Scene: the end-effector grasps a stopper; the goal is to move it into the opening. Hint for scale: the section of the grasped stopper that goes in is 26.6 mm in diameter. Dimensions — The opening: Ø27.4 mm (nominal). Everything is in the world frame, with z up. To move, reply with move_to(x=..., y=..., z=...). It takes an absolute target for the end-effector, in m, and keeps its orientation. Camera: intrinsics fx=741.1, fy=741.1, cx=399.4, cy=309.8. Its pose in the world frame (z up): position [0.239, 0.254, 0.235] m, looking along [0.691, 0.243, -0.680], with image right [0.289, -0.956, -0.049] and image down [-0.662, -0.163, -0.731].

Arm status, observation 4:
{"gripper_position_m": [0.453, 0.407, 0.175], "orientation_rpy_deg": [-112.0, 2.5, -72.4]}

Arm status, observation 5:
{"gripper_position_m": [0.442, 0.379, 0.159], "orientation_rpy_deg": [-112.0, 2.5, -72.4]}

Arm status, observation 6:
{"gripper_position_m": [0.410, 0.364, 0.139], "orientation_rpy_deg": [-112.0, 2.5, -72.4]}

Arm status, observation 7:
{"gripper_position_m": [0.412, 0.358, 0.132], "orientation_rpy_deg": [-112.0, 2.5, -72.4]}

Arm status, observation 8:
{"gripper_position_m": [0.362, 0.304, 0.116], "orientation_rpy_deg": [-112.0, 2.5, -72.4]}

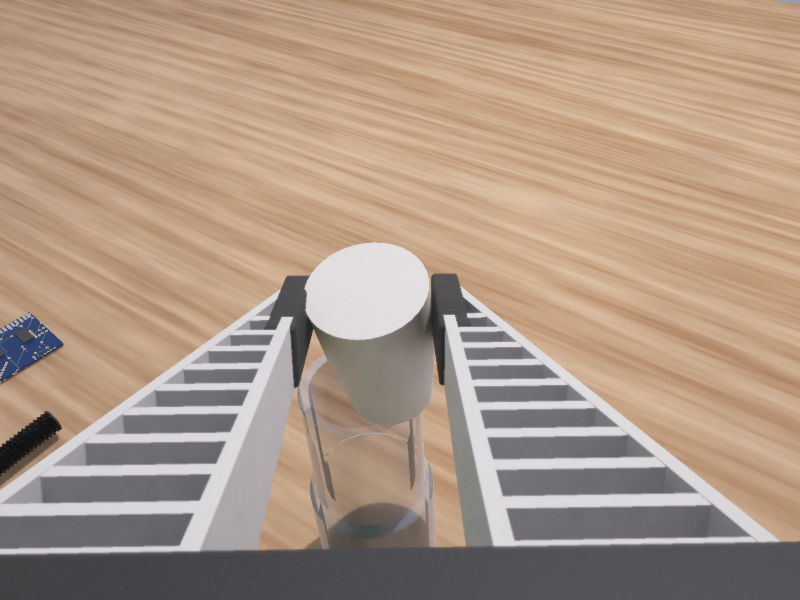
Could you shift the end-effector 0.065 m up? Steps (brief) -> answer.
Now at [0.362, 0.304, 0.116]
Move by [0.000, 0.000, 0.065]
x: 0.362 + 0.000 = 0.362
y: 0.304 + 0.000 = 0.304
z: 0.116 + 0.065 = 0.181
Answer: move_to(x=0.362, y=0.304, z=0.181)
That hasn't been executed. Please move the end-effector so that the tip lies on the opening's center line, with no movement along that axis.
move_to(x=0.362, y=0.313, z=0.116)
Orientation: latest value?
[-112.0, 2.5, -72.4]
